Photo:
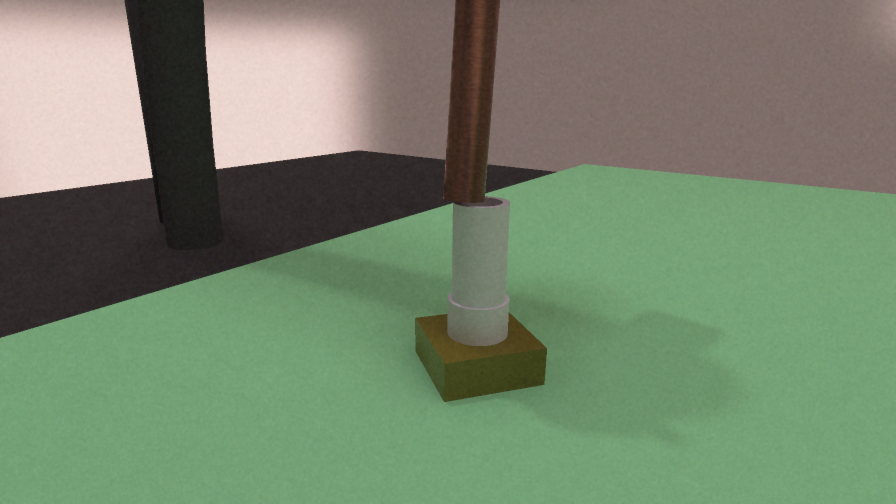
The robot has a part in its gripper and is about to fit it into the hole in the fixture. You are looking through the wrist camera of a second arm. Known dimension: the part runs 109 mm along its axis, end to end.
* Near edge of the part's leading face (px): (463, 202)
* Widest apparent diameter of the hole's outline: 43 px
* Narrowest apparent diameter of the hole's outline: 9 px
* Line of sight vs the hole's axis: 78°
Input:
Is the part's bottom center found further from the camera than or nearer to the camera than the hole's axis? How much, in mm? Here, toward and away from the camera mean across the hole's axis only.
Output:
Unclear from this view: somewhere between 12 mm nearer and 2 mm nearer. I'd look again from closer, or from another side.
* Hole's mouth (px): (481, 201)
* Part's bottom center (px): (463, 199)
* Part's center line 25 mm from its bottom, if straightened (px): (464, 147)
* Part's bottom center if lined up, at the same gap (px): (481, 198)
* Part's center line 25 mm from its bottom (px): (467, 147)
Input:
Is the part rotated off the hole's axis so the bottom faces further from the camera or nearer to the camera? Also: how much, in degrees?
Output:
5° nearer
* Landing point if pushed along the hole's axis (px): (463, 202)
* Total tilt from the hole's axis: 6°
